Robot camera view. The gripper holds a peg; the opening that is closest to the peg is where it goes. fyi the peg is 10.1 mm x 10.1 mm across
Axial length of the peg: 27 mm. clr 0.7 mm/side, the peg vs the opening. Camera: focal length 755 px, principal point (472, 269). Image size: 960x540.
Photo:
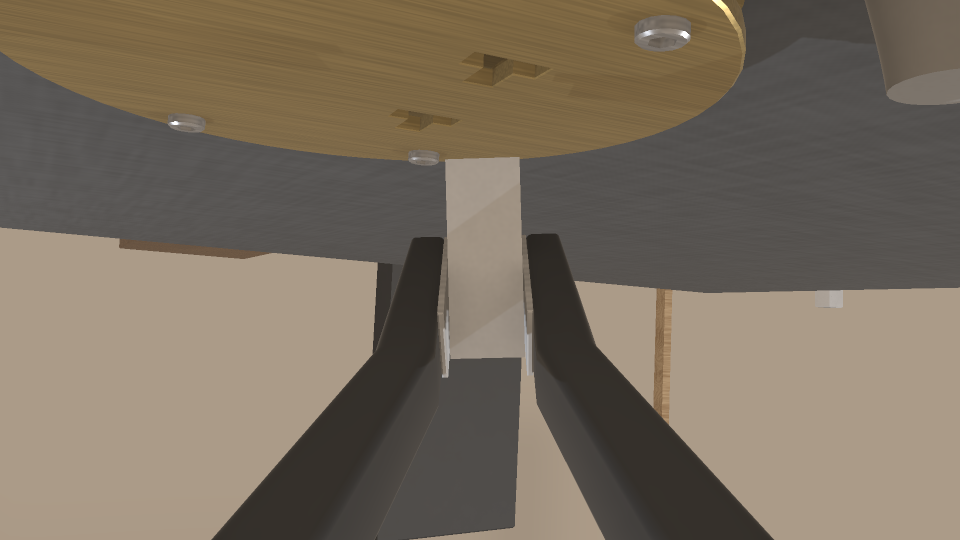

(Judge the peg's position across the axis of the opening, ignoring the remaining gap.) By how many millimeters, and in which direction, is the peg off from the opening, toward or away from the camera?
3.2 mm away from the camera

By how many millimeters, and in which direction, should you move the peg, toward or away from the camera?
3.2 mm toward the camera

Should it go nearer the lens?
Yes

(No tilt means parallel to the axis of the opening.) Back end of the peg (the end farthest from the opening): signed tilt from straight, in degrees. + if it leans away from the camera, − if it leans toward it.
3°

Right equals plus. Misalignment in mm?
-1.2 mm

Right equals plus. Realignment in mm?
1.2 mm

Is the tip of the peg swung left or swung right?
It's swung left.
